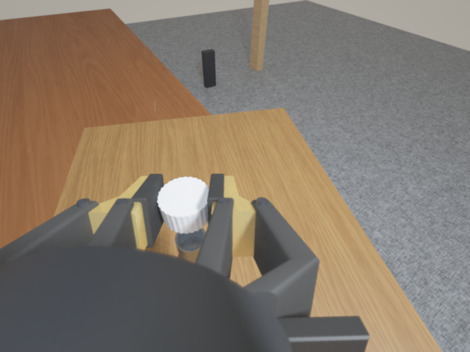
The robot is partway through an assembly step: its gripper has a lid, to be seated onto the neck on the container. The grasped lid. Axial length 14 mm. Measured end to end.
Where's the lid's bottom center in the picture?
(187, 212)
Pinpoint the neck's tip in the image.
(190, 237)
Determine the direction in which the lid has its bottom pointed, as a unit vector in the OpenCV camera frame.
[-0.02, 0.69, 0.72]
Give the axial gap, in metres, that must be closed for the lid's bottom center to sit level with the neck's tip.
0.024 m
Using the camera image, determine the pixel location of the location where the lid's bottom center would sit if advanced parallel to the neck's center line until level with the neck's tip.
(192, 235)
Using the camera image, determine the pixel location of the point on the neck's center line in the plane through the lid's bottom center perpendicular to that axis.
(185, 213)
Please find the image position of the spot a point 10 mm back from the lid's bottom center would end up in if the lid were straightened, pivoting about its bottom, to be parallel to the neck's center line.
(185, 201)
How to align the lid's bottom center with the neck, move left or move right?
Left
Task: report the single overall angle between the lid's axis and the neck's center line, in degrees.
0
